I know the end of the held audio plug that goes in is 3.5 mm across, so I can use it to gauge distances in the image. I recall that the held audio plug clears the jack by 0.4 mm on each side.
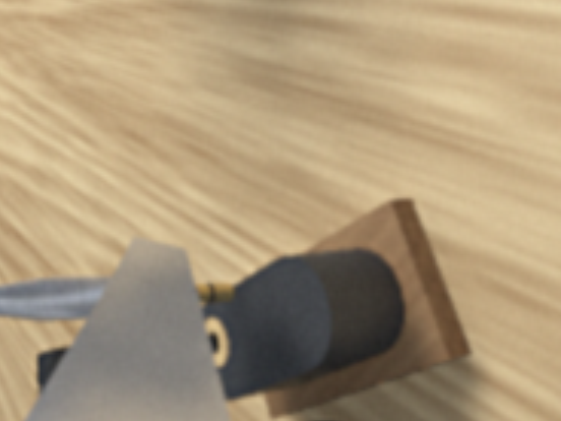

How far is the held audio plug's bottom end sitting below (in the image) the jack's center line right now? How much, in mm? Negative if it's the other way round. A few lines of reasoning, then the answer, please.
Tip at (230, 292), jack at (214, 342)
Gap along the axis ≈ 0.3 mm
Pushed straight in, it lands at (232, 292)
Its miss has a component of 47.0 px toward the top of the picture
Scale that way ≈ 5.65 px/mm
Offset = 47.0 / 5.65 = 8.3 mm
Answer: -8.3

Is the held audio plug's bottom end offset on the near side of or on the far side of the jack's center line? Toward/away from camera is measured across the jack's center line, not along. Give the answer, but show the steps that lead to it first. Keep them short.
Tip at (230, 292), jack at (214, 342)
Gap along the axis ≈ 0.3 mm
Pushed straight in, it lands at (232, 292)
Its miss has a component of 25.0 px to the near side
Scale that way ≈ 3.01 px/mm
Offset = 25.0 / 3.01 = 8.3 mm
Answer: near side

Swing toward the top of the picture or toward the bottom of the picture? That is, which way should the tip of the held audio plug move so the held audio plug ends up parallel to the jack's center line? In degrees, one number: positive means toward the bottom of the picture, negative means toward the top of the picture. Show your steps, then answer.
Tip at (230, 292)
30 mm back along its center line: (69, 298)
If it were straight, that would be at (73, 312)
The difference has a component of 15.4 px toward the top of the picture
At about 6.48 px/mm, that's 15.4 / 6.48 = 2.4 mm
Its rear end leans asin(2.4 / 30) = 5° that way, so its tip points toward the bottom of the picture
Answer: -5

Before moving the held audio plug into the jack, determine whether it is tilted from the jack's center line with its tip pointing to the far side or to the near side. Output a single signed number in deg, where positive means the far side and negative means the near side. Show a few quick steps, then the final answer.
If it were straight, the held audio plug would be seen about 56° from end-on
It's seen about 58° from end-on
Its rear end leans 58 - 56 = 2° to the far side, so its tip points to the near side
Answer: -2
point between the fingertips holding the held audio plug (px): (146, 287)
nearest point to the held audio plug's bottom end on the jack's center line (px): (212, 342)
